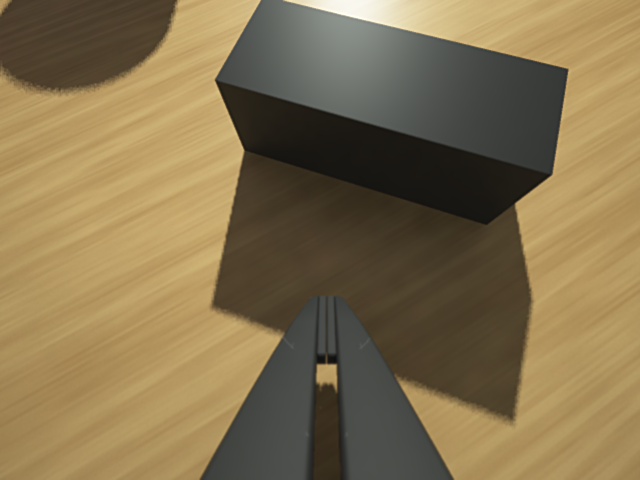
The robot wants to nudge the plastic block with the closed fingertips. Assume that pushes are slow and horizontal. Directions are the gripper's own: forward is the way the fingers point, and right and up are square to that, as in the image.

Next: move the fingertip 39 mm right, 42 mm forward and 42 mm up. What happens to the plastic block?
It slides, and turns counterclockwise by about 15° (seen from above).
